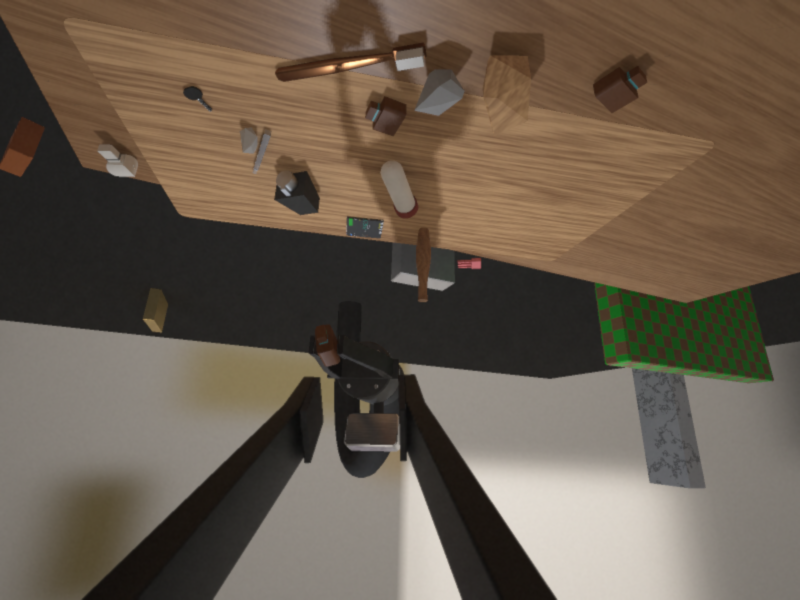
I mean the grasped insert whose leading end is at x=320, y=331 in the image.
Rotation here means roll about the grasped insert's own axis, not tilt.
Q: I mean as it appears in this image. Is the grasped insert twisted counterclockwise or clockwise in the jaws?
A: Counterclockwise
